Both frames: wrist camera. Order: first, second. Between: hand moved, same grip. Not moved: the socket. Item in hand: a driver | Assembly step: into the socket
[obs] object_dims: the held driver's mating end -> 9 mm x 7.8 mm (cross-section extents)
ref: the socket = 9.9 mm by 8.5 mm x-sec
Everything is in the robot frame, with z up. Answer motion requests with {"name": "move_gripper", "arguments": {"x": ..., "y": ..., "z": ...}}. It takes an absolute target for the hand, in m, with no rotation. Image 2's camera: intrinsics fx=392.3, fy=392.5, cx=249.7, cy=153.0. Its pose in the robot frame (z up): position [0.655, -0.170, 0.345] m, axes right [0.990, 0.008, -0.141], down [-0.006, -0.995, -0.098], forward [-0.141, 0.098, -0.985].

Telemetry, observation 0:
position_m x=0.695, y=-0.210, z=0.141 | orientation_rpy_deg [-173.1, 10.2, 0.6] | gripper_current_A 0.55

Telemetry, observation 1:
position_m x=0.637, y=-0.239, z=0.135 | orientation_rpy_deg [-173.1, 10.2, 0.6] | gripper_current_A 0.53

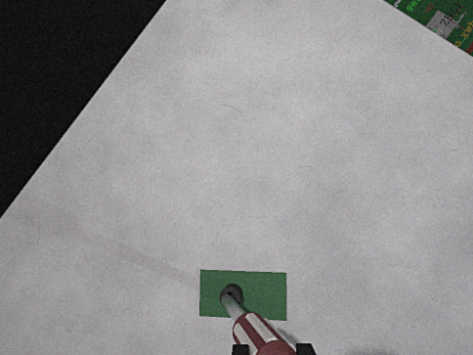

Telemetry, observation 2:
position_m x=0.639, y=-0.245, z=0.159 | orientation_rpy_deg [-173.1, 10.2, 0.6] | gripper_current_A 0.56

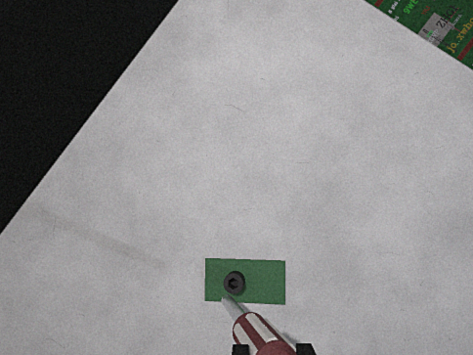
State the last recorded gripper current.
0.56 A
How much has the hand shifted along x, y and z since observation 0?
x=-0.056, y=-0.035, z=0.018
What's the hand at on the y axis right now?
-0.245 m
